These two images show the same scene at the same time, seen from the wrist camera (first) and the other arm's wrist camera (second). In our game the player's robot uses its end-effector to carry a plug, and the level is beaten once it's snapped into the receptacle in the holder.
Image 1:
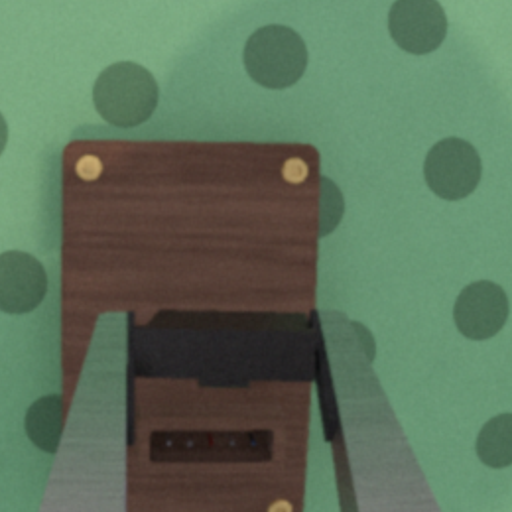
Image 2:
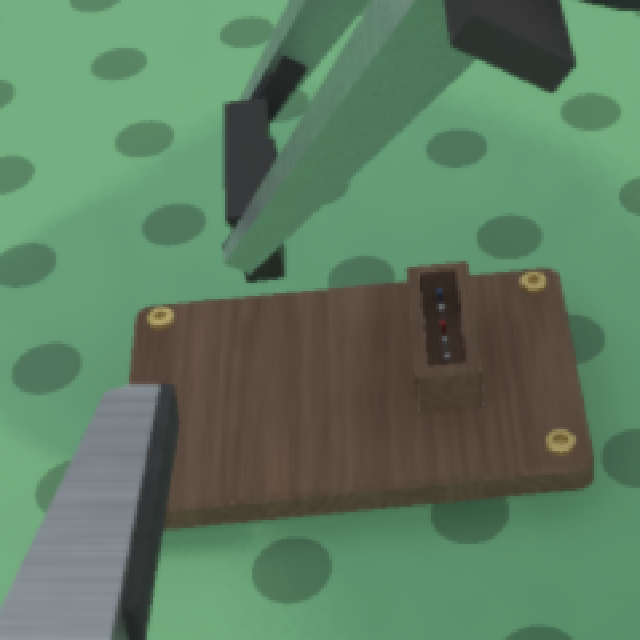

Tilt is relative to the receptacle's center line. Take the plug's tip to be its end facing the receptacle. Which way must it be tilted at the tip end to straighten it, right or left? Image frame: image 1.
left
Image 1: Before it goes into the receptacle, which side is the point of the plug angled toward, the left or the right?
It's angled toward the right.
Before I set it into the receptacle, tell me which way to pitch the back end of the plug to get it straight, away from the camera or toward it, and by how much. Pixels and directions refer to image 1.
Away from the camera by 5°
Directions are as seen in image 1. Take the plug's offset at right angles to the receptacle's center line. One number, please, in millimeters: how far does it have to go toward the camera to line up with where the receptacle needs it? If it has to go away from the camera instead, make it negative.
-27.4 mm
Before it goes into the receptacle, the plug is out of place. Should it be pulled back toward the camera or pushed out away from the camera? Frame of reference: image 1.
Pushed out
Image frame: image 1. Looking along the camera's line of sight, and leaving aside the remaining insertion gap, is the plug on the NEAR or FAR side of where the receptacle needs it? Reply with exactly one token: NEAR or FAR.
NEAR
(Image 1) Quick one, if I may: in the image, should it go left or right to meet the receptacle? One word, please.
left
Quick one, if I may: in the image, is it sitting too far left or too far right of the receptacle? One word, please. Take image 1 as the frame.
right
